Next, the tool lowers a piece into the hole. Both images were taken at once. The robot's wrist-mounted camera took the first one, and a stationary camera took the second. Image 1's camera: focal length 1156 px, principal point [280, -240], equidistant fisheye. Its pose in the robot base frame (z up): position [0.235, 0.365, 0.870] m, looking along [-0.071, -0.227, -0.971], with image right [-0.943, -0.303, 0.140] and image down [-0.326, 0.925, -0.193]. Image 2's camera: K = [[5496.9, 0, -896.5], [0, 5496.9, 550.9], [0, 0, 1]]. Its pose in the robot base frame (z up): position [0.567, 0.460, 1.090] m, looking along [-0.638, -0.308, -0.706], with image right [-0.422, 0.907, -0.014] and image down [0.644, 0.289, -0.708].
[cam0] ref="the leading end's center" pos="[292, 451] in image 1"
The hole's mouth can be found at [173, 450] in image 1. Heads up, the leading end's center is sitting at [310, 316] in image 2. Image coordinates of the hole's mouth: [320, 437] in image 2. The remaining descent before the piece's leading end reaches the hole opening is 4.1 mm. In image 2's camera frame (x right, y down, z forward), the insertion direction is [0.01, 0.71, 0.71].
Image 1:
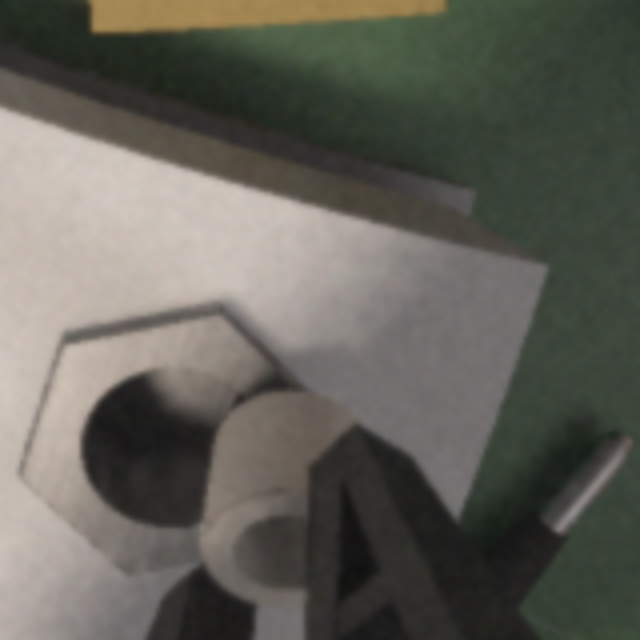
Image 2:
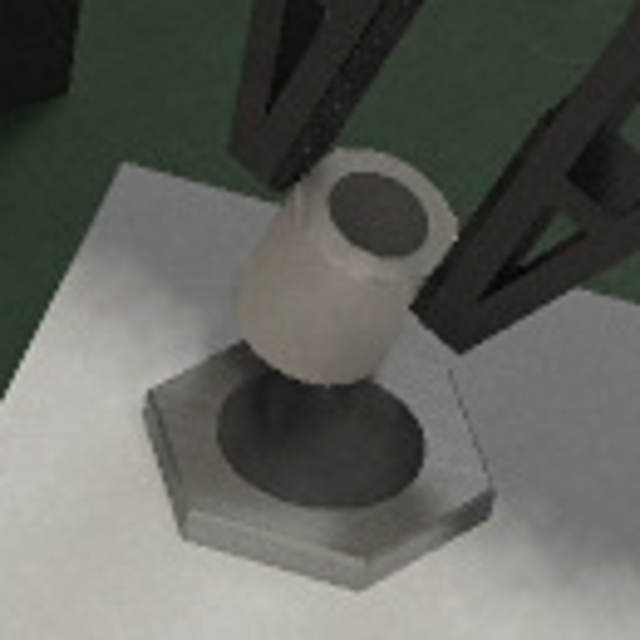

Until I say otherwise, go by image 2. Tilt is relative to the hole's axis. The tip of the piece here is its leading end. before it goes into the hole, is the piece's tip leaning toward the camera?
no
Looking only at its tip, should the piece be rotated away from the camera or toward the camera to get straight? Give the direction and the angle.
Toward the camera, 8°
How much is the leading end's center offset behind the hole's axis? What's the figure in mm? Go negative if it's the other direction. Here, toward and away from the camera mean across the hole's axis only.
11
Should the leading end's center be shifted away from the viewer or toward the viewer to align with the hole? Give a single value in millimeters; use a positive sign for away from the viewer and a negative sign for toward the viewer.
-11
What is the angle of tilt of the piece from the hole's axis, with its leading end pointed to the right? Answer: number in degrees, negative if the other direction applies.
-15
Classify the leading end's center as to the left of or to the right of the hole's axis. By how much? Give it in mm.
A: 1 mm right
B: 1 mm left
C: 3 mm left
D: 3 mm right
C
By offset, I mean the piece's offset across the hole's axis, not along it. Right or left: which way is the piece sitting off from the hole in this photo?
left
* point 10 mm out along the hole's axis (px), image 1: [179, 492]
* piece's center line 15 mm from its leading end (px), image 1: [287, 553]
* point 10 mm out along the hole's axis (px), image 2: [337, 352]
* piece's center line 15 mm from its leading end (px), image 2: [378, 215]
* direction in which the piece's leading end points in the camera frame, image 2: [-0.21, 0.54, 0.82]
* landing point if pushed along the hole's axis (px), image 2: [303, 351]
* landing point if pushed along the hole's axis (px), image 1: [286, 435]
